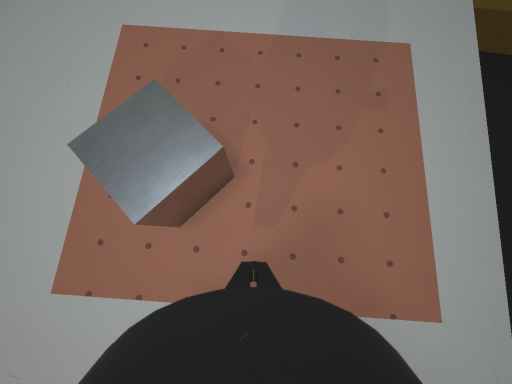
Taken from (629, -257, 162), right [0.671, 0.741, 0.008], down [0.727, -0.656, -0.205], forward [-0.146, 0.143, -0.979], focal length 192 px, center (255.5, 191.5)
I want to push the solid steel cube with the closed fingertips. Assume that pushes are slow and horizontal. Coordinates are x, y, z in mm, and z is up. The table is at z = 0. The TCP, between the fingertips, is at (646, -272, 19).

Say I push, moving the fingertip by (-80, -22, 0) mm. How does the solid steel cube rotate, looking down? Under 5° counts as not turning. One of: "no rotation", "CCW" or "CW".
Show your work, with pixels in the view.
The push goes from (253, 264) to (160, 201).
In the view, it goes mostly left.
The center of mass is at (169, 164). Projected to the push's height, it's at (175, 169).
The push's line passes below the center of mass.
Pushing left, below the center of mass, turns it clockwise.
Answer: CW

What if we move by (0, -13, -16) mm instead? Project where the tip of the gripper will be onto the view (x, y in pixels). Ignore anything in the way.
(241, 273)

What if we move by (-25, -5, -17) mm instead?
(229, 241)

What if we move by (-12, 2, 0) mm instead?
(244, 249)

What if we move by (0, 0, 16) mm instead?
(253, 269)

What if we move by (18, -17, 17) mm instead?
(252, 313)
